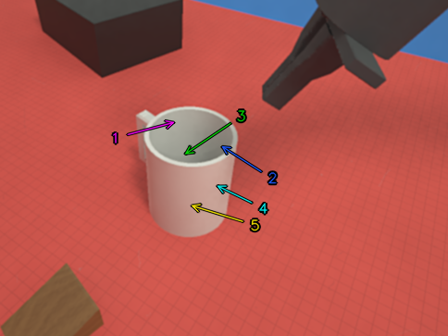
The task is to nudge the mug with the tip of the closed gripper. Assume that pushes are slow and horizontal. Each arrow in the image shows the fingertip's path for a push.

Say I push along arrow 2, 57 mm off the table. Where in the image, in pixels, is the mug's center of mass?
[184, 173]

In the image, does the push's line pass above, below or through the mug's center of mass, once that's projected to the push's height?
Above it

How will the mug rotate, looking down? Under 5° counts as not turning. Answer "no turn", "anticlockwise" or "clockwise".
anticlockwise
